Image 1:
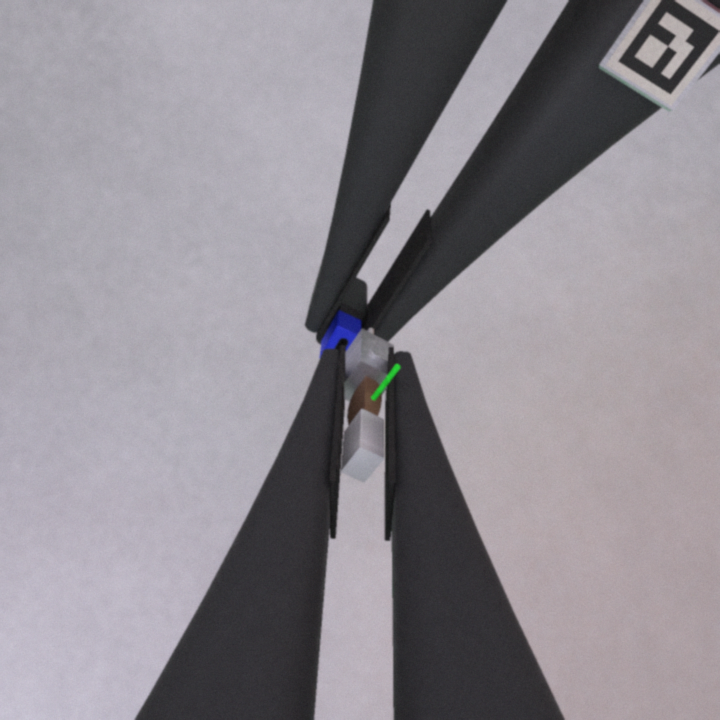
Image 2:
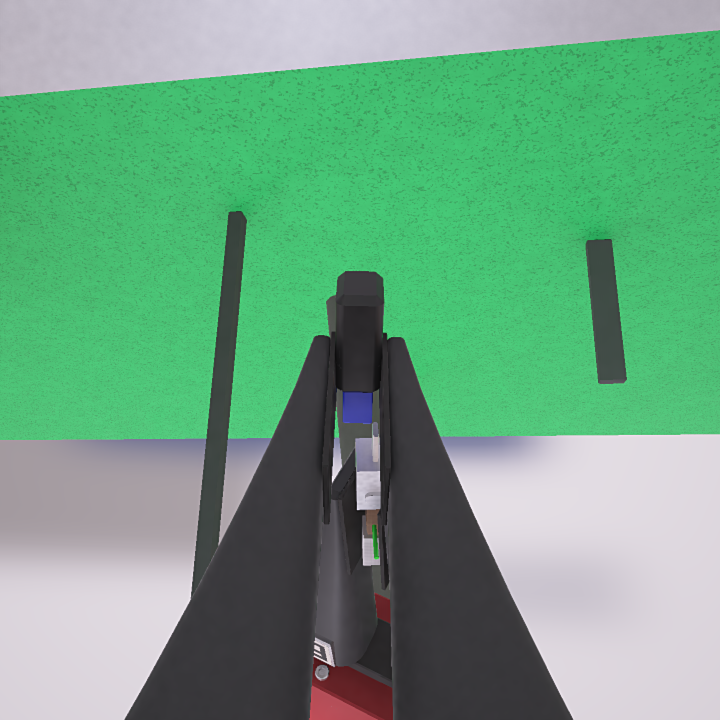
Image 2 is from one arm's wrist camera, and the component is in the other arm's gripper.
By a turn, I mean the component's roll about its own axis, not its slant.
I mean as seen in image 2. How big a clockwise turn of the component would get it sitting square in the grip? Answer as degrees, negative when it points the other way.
29
